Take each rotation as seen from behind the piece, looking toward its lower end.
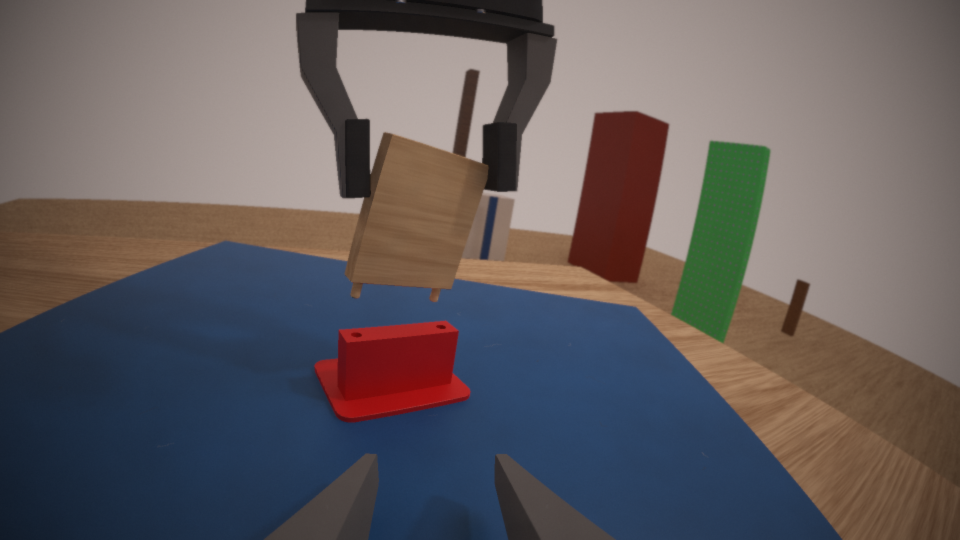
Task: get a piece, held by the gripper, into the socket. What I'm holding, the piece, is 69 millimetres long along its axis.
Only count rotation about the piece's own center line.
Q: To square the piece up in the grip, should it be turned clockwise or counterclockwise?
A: Clockwise
